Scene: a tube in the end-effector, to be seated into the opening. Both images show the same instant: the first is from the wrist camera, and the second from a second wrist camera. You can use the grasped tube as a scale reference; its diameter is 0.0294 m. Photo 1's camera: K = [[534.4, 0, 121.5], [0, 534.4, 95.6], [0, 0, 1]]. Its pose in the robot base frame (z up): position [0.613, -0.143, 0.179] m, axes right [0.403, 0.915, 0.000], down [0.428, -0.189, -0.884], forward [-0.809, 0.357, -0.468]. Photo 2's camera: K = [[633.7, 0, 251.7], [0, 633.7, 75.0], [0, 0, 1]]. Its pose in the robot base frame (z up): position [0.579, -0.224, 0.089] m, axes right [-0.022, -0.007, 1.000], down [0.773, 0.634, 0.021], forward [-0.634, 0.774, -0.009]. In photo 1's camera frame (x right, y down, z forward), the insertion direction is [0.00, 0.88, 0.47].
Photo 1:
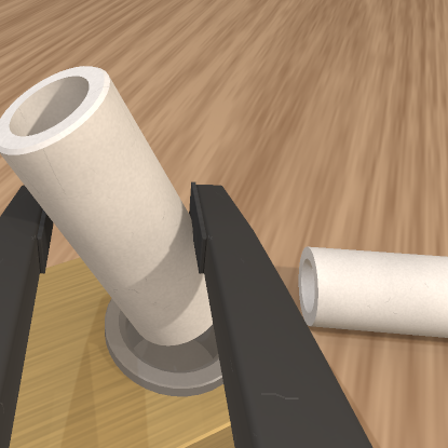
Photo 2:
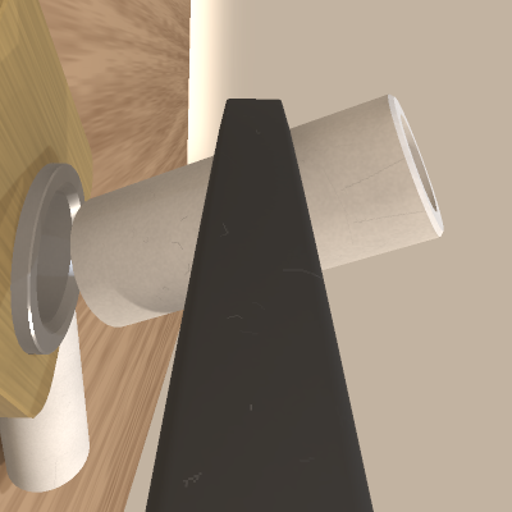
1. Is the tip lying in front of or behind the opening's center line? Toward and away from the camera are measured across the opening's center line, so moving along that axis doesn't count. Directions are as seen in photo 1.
in front
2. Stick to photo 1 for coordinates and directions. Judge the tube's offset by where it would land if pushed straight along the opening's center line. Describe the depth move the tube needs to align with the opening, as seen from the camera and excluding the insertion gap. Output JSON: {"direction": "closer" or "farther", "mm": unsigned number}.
{"direction": "farther", "mm": 1.0}
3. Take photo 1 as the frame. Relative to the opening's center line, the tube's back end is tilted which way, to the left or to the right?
left
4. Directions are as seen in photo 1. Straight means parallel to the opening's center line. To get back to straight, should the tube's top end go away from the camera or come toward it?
Away
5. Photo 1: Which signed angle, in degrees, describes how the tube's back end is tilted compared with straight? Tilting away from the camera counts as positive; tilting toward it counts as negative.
-8.1°
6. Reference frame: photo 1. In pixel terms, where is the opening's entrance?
(175, 320)
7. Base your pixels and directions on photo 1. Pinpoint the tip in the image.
(177, 296)
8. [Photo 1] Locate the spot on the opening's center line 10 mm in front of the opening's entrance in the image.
(176, 296)
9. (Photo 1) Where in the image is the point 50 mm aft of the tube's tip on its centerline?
(96, 175)
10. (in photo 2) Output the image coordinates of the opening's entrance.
(62, 255)
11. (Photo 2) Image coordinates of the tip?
(110, 259)
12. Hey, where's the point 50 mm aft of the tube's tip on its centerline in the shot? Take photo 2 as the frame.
(313, 195)
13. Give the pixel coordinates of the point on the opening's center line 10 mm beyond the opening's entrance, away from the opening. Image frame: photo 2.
(105, 256)
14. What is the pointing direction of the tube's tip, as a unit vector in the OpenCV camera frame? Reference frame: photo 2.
[-0.90, 0.34, 0.27]
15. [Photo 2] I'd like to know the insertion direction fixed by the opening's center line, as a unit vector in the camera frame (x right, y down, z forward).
[-1.00, -0.02, 0.01]
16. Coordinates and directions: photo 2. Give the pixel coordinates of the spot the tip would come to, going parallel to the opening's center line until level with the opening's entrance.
(60, 258)
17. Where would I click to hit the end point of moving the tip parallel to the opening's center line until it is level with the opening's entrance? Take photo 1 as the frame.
(175, 323)
